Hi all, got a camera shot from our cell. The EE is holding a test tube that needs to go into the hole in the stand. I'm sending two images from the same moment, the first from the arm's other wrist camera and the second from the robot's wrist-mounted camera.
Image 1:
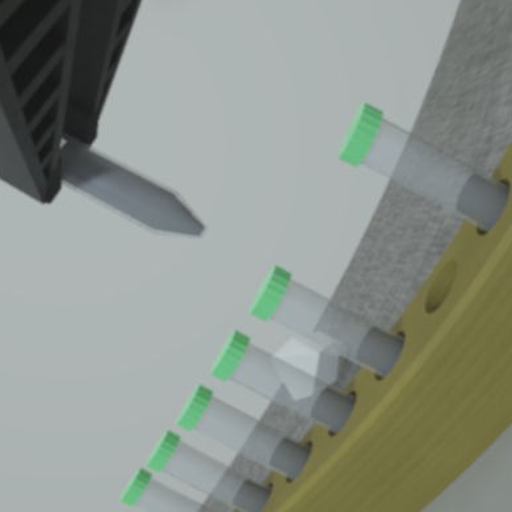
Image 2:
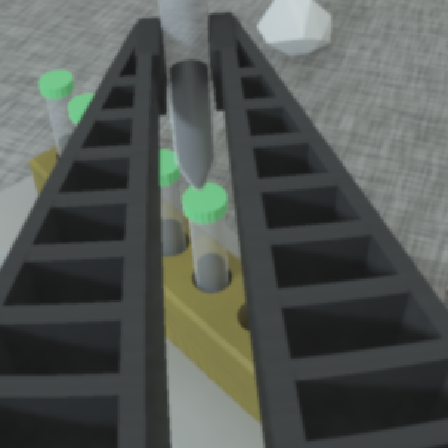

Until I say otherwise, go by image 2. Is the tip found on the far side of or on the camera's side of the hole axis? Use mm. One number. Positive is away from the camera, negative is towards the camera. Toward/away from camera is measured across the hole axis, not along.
1.4
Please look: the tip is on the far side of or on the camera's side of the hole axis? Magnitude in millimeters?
Far side, 1.4 mm
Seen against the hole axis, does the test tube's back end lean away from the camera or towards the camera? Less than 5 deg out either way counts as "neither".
neither
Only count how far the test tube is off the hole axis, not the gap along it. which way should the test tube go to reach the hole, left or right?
right
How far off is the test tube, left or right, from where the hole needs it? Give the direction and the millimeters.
17.2 mm left
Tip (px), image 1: [204, 233]
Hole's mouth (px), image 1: [440, 286]
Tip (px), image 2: [198, 188]
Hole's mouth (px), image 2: [258, 315]
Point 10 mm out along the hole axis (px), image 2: [257, 299]
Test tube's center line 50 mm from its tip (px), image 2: [186, 47]
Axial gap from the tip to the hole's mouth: 64.8 mm
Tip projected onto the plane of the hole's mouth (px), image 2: [211, 315]
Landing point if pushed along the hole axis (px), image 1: [418, 345]
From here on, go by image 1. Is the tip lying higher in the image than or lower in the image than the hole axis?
Lower
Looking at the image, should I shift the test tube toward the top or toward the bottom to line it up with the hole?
Shift it toward the top of the image.
